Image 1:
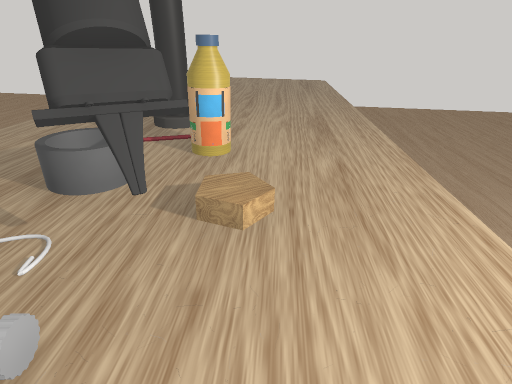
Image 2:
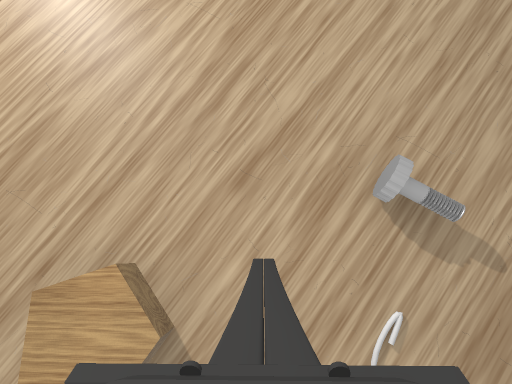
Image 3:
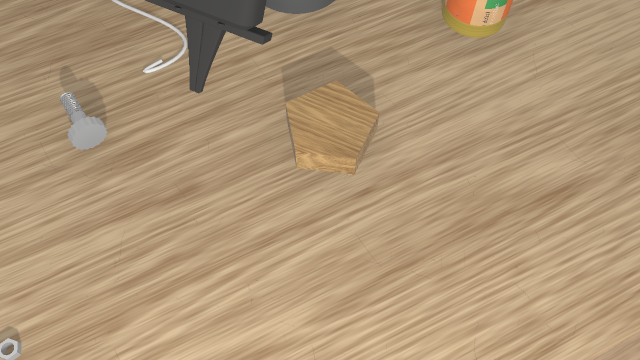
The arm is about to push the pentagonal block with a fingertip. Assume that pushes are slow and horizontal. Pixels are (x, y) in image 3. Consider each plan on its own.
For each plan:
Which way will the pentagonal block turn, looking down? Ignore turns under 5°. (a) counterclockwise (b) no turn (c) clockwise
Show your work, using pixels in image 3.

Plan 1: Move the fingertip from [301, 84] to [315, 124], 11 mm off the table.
Center of mass: [330, 129]
Looking along the push, its line passes 10 mm right of the center of mass.
Pushing on the right turns it counterclockwise.
Answer: a

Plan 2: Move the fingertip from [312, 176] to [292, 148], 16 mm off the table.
Center of mass: [330, 129]
Looking along the push, its line passes 36 mm left of the center of mass.
Pushing on the left turns it clockwise.
Answer: c

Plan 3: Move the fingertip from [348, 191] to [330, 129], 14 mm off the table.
Center of mass: [330, 129]
Looking along the push, its line passes 1 mm left of the center of mass.
That leaves almost no lever to turn it.
Answer: b

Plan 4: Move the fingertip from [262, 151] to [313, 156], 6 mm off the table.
Center of mass: [330, 129]
Looking along the push, its line passes 23 mm right of the center of mass.
Pushing on the right turns it counterclockwise.
Answer: a

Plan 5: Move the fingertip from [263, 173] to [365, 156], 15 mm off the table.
Center of mass: [330, 129]
Looking along the push, its line passes 32 mm right of the center of mass.
Pushing on the right turns it counterclockwise.
Answer: a
